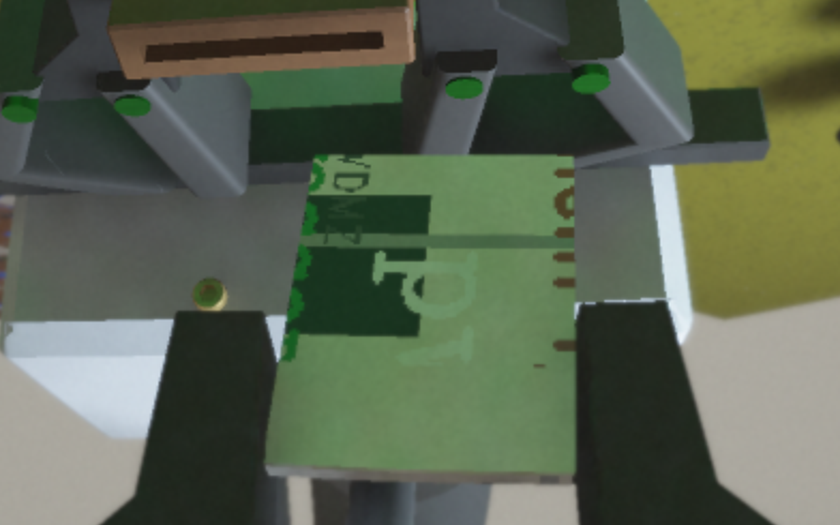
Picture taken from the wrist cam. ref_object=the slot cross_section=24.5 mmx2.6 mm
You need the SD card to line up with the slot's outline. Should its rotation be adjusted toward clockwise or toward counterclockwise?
It should be adjusted toward clockwise.

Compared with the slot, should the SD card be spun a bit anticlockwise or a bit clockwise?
clockwise

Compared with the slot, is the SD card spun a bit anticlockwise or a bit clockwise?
anticlockwise

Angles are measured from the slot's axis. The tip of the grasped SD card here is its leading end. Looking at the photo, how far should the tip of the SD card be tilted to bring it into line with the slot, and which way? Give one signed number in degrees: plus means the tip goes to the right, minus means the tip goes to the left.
-6°

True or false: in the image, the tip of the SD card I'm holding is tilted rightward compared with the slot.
True

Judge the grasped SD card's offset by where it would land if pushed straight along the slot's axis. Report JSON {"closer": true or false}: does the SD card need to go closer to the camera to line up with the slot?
{"closer": true}

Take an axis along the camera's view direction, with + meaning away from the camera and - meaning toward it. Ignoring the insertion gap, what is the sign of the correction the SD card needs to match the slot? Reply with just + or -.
-

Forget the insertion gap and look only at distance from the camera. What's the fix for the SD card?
Move it toward the camera.

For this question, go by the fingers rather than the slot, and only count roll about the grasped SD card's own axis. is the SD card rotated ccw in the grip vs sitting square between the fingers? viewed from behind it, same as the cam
yes

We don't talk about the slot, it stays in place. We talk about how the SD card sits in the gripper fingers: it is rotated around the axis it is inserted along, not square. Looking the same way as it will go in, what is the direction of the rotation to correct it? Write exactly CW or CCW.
CW

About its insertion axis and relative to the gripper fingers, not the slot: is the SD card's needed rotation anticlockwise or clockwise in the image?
clockwise

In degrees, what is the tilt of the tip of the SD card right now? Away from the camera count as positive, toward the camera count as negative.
+4°

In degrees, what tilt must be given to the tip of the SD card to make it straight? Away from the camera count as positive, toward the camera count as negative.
-4°

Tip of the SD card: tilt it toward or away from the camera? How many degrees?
Toward, 4°

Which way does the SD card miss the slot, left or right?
right

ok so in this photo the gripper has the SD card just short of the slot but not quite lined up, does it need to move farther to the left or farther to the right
farther to the left

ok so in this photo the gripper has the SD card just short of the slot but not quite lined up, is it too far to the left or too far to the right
too far to the right
